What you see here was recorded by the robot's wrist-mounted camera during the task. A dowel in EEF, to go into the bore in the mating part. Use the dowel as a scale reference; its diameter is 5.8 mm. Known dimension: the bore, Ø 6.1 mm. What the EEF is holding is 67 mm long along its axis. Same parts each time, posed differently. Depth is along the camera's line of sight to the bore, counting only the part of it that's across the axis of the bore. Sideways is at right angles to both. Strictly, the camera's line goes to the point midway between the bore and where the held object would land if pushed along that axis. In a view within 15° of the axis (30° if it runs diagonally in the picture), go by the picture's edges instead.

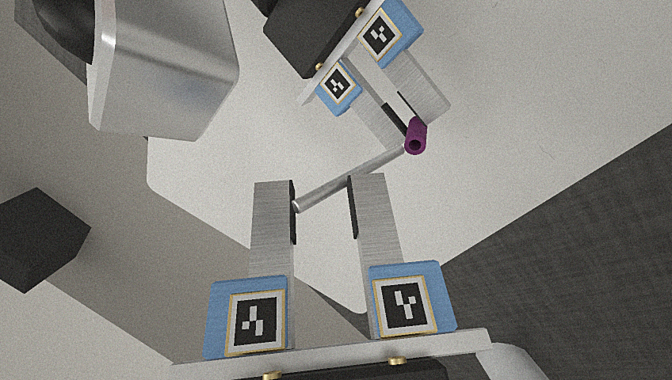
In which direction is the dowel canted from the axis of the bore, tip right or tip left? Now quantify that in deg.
30° right
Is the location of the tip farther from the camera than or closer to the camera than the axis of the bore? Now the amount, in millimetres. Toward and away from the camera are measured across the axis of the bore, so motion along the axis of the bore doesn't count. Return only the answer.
2.4 mm farther
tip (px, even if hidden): (400, 149)
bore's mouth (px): (414, 145)

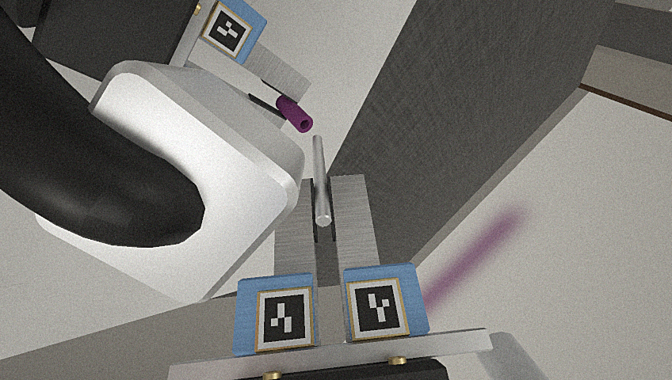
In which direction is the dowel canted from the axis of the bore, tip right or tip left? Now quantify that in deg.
16° right
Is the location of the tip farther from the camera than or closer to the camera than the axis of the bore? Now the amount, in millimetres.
1.6 mm farther
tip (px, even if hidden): (316, 139)
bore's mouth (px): (305, 124)

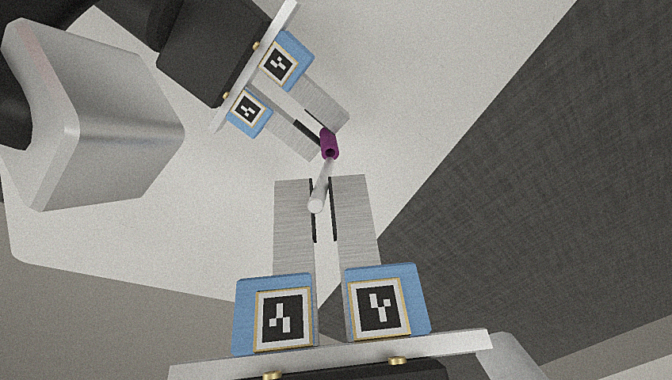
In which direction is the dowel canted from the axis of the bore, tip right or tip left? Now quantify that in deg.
6° right
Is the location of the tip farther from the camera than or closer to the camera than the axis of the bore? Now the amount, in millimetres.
1.7 mm farther
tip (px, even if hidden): (329, 161)
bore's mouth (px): (330, 153)

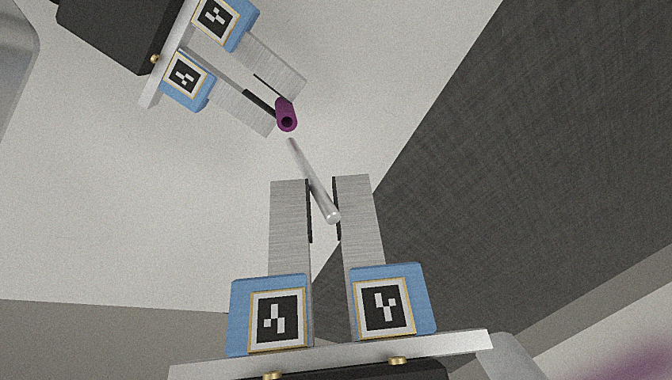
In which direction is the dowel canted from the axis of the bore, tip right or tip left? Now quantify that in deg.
9° left
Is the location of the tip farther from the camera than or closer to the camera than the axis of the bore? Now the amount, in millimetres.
11.1 mm farther
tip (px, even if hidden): (290, 141)
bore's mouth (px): (287, 122)

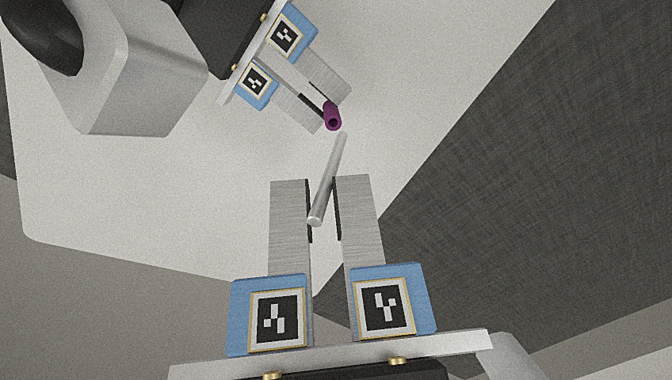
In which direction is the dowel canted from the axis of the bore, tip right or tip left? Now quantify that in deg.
16° right
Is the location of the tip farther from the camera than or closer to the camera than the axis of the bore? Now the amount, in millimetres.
2.3 mm closer
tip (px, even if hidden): (342, 135)
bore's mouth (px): (333, 123)

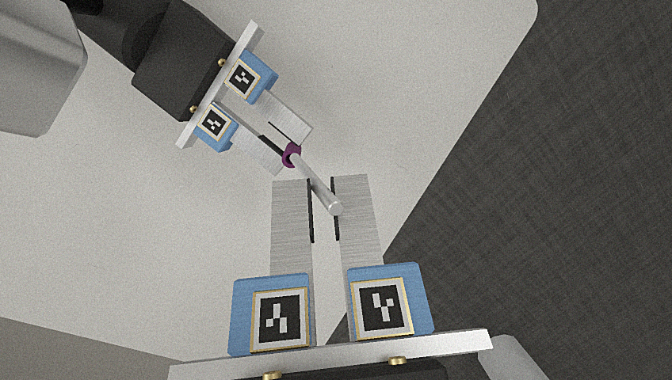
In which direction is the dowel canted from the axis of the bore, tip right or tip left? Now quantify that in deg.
16° left
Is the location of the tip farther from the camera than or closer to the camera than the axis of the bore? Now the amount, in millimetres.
3.6 mm closer
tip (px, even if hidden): (294, 157)
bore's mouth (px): (290, 159)

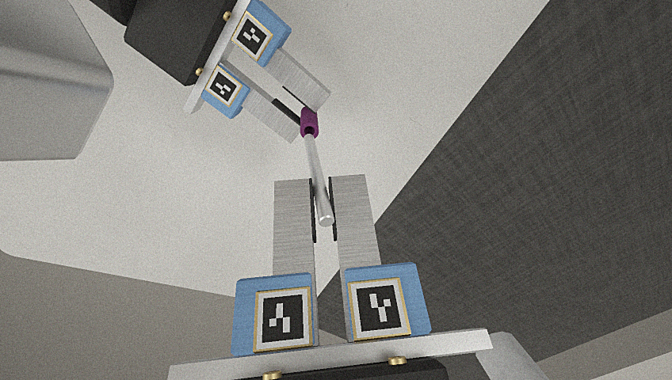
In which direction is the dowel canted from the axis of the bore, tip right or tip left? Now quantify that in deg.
5° left
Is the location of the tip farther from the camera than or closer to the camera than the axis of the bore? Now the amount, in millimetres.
1.2 mm farther
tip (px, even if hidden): (308, 138)
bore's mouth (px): (309, 131)

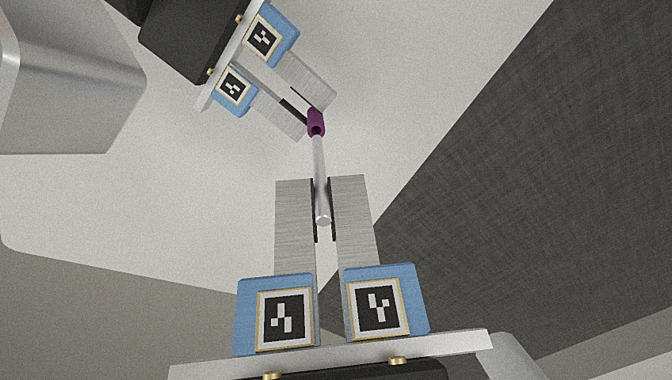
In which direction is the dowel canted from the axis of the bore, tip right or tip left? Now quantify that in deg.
0°
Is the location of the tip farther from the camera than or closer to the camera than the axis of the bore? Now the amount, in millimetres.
0.0 mm
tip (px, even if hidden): (316, 139)
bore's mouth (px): (316, 131)
